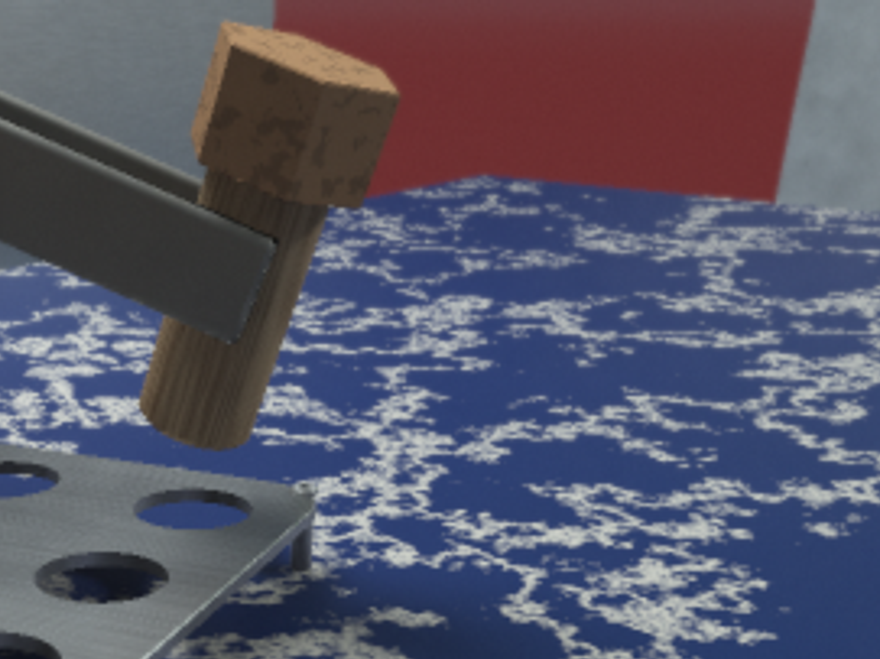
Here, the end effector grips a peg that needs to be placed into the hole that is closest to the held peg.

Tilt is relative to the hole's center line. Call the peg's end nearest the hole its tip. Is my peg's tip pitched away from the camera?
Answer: Yes.

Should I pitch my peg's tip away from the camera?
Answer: No.

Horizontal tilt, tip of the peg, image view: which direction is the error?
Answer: Left
